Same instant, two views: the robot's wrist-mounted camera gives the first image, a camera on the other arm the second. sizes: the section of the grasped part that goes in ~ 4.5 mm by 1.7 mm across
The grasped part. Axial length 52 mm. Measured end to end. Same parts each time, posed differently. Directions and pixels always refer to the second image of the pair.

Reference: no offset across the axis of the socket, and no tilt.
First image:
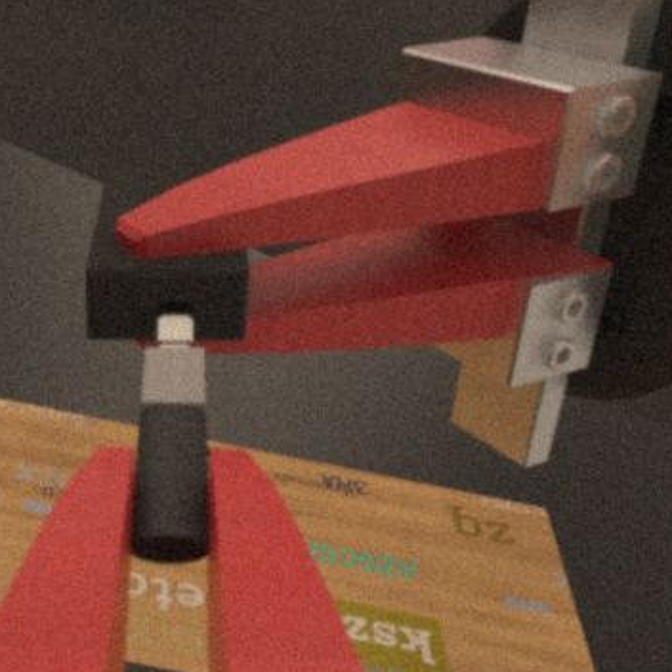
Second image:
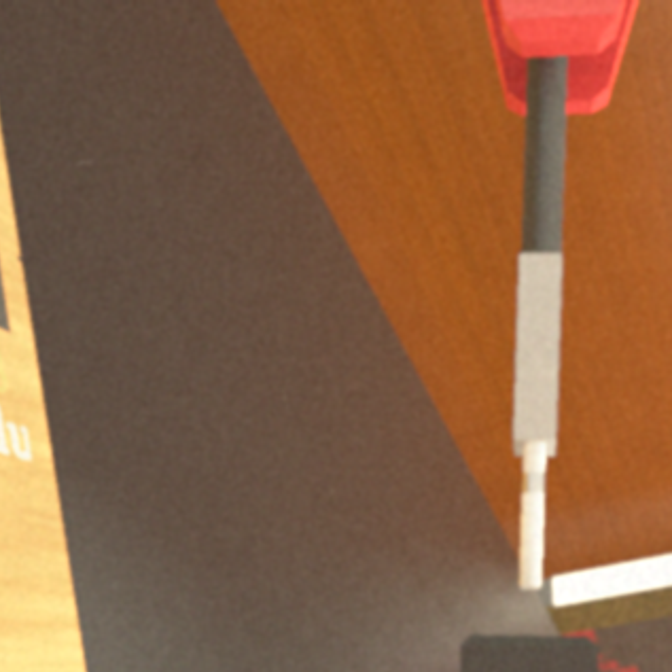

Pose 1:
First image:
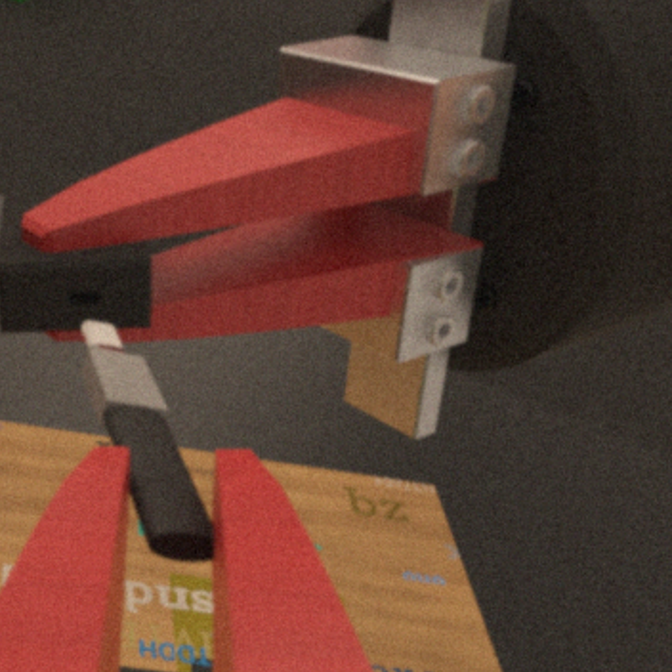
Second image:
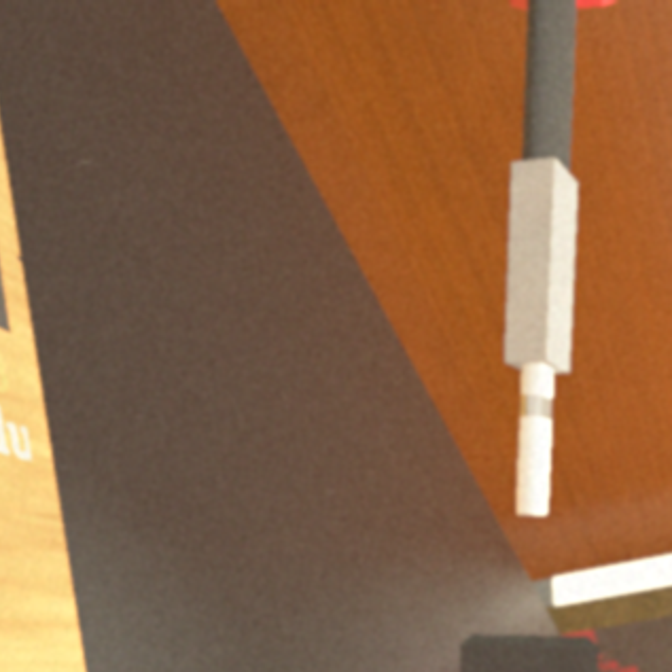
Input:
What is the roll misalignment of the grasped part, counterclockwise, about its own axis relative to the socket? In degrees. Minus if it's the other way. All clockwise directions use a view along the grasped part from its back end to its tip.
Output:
-15
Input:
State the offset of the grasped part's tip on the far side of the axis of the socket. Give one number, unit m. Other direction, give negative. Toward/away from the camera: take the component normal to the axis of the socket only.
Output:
-0.0016
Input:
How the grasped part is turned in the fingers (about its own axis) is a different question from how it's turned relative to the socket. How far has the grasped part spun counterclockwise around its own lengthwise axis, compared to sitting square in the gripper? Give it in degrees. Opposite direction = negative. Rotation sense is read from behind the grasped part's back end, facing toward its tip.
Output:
-15
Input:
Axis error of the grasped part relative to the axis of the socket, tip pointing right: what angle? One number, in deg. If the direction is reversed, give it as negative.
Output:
0
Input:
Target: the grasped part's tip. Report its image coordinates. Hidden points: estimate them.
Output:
(531, 514)
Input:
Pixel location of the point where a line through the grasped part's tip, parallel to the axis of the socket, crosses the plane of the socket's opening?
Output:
(527, 638)

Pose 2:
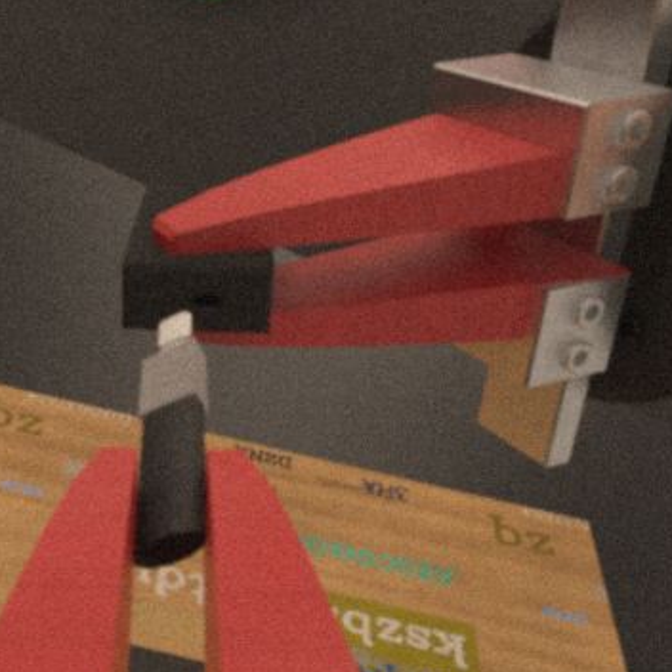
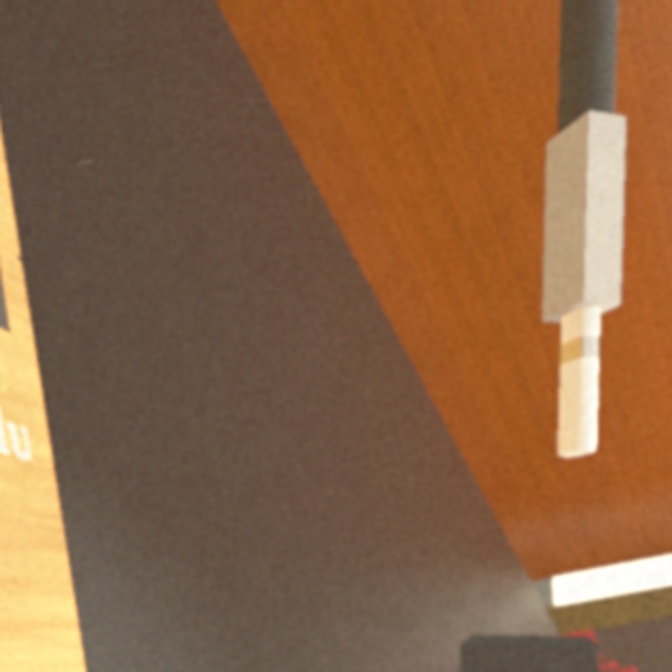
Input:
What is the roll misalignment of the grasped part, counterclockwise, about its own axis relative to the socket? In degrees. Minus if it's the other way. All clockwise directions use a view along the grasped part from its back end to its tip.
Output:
27
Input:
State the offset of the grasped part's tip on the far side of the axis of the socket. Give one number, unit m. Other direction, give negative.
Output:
0.0033
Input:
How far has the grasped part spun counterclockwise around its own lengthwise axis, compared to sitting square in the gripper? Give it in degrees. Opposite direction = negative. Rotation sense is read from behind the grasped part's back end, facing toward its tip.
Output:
27
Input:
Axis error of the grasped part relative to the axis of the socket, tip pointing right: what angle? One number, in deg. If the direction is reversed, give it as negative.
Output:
1
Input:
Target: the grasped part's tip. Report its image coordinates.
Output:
(576, 453)
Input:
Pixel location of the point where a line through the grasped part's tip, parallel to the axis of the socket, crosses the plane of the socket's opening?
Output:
(569, 641)

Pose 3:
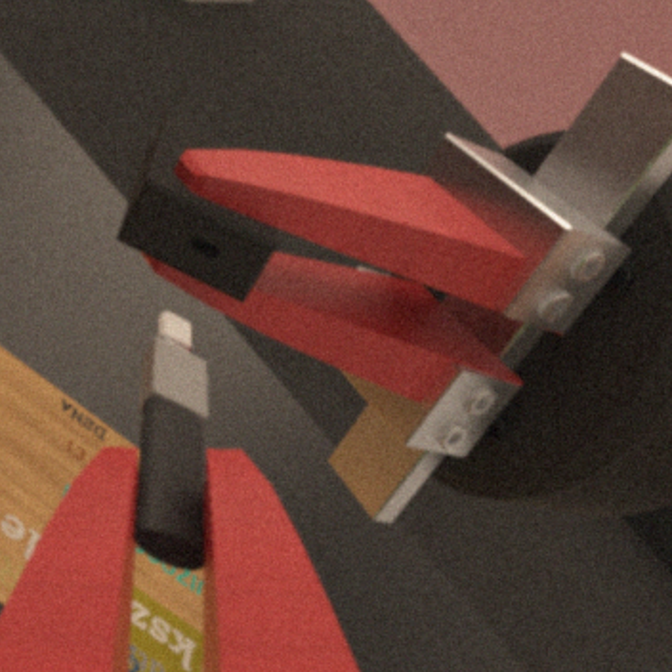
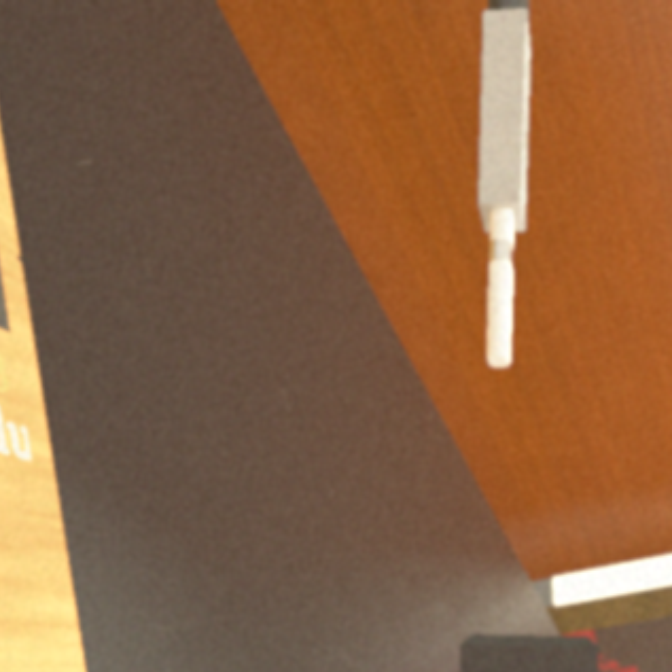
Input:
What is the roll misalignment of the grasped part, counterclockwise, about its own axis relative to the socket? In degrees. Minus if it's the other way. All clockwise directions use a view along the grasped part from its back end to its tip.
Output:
-2
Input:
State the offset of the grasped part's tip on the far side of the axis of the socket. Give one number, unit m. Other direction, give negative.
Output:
0.0016
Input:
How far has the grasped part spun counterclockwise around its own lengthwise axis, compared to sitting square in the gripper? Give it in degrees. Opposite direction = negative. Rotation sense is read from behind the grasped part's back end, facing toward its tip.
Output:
-29
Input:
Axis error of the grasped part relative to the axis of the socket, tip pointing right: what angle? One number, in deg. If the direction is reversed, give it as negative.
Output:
0
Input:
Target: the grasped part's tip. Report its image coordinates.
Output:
(498, 361)
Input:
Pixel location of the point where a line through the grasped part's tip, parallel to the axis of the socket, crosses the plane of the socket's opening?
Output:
(489, 639)

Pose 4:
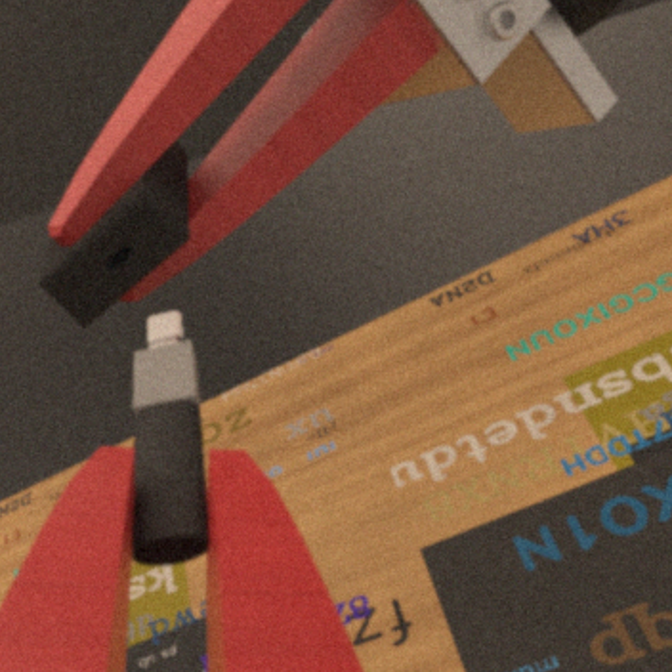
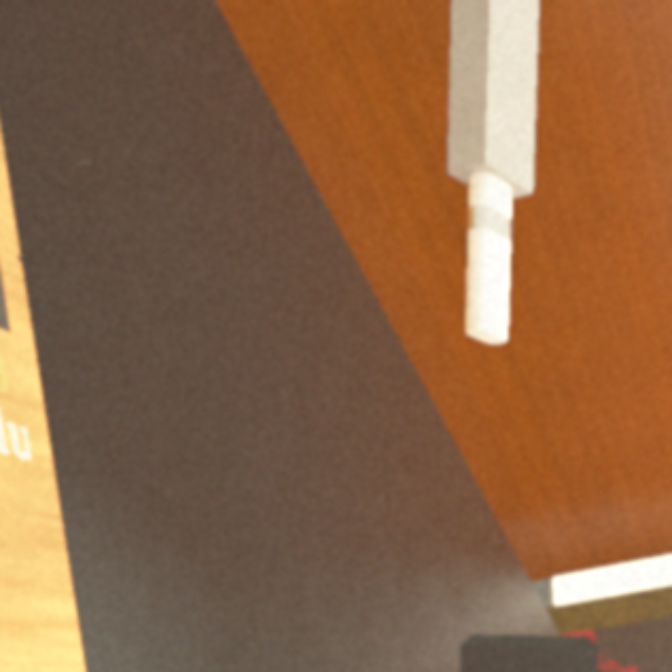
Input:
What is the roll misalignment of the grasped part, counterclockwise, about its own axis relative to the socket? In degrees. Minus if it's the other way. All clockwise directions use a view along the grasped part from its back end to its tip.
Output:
-29
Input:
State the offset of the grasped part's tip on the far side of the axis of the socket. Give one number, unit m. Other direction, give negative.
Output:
-0.0058
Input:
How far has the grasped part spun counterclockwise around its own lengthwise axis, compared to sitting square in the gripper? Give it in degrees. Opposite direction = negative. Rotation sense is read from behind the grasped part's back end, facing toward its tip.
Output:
13
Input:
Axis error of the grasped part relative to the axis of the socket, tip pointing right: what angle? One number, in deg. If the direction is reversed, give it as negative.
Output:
0
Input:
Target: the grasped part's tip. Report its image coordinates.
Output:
(486, 337)
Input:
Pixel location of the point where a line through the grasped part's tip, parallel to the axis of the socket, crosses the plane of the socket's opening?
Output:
(477, 635)
